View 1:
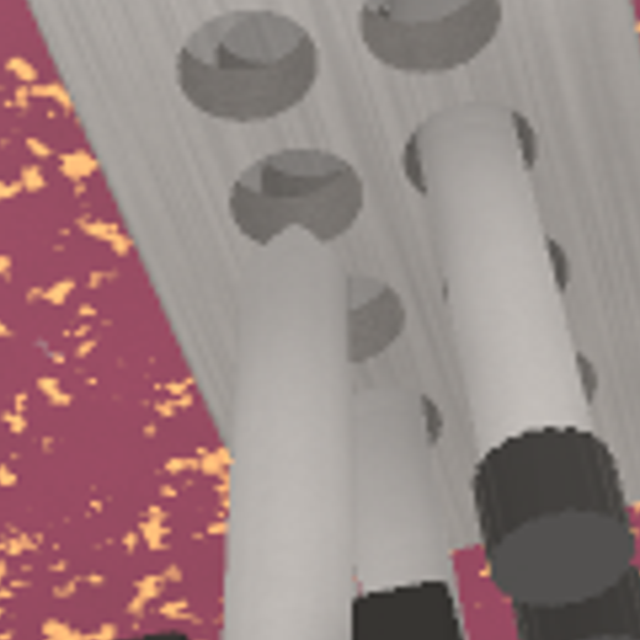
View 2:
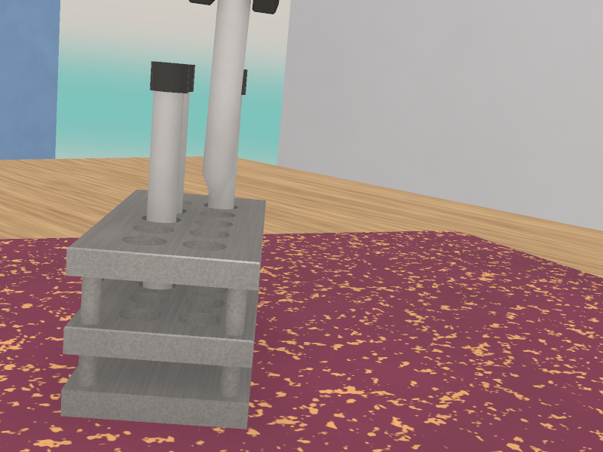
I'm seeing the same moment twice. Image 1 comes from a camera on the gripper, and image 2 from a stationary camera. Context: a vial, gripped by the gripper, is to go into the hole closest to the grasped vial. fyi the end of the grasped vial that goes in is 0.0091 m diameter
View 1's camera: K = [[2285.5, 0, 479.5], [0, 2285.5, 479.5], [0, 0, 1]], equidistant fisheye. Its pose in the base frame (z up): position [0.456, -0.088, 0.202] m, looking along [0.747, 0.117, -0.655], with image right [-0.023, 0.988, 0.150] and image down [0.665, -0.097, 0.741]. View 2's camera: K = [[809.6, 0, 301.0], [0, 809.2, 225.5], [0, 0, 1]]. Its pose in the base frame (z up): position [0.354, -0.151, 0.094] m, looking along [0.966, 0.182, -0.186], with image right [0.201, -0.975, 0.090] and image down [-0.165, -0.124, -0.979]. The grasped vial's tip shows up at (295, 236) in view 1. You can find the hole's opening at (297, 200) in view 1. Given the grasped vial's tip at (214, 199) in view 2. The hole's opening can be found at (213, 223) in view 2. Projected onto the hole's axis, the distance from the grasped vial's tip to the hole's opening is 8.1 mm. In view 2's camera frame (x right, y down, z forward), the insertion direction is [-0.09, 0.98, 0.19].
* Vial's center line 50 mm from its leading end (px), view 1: (290, 595)
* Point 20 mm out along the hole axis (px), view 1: (319, 355)
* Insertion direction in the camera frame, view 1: [-0.15, -0.74, 0.65]
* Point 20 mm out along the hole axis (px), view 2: (218, 159)
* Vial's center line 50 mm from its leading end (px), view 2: (230, 36)
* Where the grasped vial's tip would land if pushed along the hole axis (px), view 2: (213, 225)
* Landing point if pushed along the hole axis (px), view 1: (287, 175)
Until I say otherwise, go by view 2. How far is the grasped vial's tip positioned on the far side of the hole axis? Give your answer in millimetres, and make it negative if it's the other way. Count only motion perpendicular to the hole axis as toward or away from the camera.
-3.1
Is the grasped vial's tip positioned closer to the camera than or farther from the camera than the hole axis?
Closer
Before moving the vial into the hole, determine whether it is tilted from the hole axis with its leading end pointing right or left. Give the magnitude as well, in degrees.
Left, 1°
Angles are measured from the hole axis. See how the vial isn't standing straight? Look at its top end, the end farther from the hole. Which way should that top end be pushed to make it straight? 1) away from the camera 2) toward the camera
1
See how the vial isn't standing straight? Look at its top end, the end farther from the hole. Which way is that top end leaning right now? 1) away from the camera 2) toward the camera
2
